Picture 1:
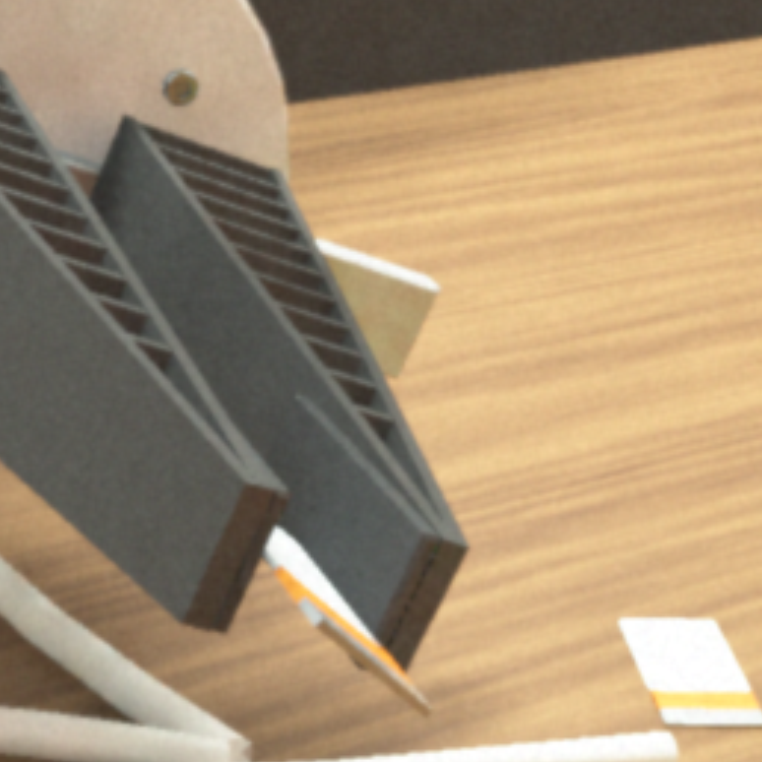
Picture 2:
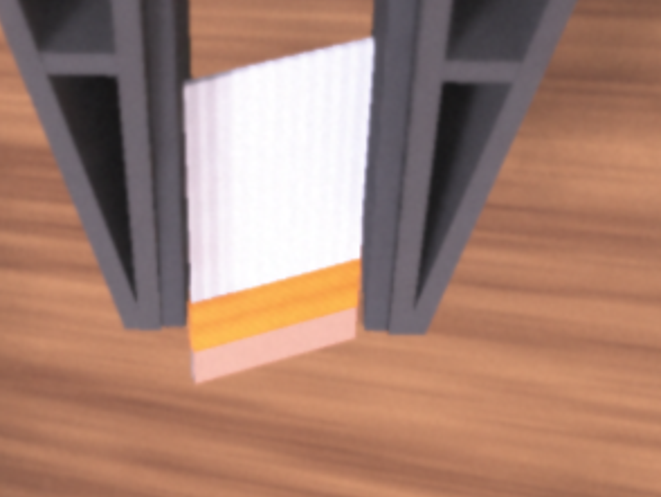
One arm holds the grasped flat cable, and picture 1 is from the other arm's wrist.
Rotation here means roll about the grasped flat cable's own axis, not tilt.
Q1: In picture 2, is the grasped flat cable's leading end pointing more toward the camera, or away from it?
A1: Away
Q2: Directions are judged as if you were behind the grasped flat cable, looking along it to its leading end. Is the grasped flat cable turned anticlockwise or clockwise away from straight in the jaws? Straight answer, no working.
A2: Anticlockwise
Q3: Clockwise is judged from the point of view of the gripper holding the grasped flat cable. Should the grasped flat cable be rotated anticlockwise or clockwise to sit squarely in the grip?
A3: Clockwise
